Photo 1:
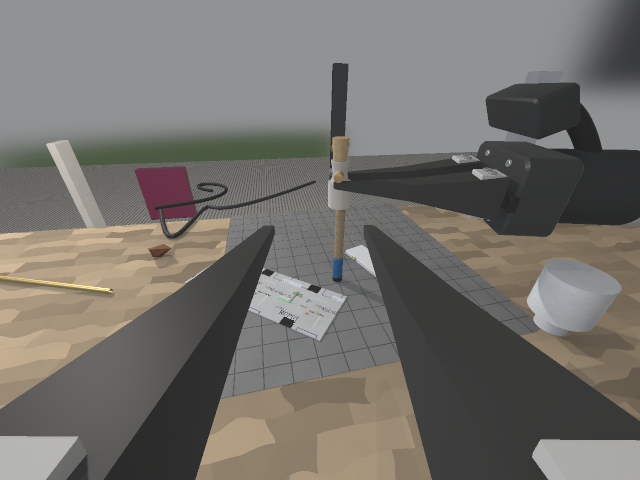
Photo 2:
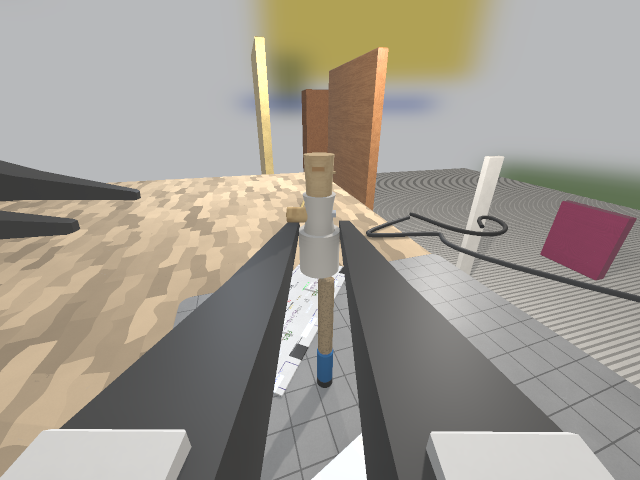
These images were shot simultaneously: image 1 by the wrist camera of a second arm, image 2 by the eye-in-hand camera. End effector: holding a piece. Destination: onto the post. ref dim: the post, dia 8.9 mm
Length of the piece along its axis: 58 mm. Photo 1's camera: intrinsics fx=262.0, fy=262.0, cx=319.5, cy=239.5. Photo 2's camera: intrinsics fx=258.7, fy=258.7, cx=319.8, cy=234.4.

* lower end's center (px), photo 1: (339, 205)
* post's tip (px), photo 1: (340, 209)
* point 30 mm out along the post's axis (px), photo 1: (342, 177)
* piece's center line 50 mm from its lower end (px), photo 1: (340, 148)
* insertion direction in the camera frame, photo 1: [-0.01, 0.87, 0.50]
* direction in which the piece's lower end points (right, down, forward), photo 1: [0.01, 0.86, 0.50]
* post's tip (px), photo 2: (326, 278)
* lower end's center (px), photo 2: (319, 268)
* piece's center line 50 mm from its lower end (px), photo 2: (319, 172)
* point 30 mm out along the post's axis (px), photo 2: (327, 226)
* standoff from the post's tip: 5.5 mm
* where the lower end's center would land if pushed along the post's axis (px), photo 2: (319, 276)
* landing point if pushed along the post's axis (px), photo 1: (338, 211)

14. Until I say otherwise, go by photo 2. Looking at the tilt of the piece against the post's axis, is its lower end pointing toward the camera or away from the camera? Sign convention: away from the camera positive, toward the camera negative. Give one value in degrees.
-1.2

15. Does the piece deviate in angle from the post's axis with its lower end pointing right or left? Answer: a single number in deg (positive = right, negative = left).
0.4

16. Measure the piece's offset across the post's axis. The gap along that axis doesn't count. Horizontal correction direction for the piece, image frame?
right

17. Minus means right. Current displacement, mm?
3.8 mm
